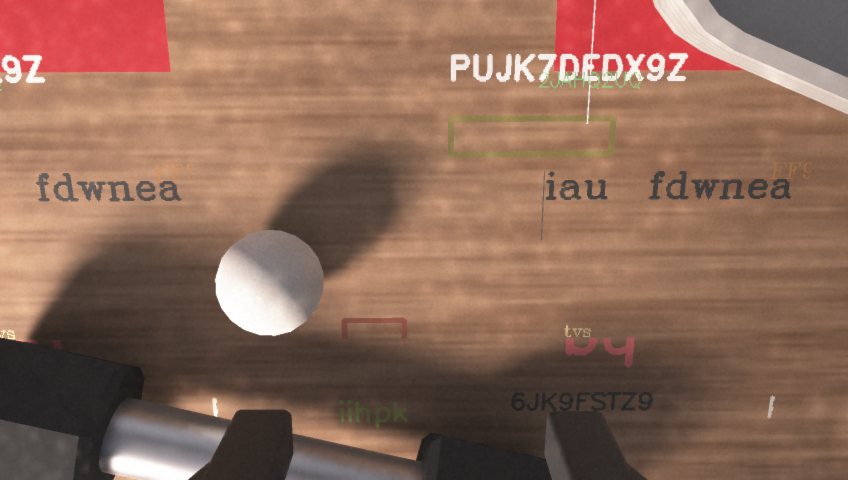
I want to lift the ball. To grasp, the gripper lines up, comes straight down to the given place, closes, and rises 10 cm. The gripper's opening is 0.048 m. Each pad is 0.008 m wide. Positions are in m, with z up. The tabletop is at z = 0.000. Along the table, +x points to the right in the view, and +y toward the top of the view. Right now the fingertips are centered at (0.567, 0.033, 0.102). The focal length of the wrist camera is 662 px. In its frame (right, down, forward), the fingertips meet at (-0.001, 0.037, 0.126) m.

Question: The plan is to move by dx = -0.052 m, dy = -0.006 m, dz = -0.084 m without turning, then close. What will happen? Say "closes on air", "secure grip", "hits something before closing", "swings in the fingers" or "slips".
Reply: secure grip
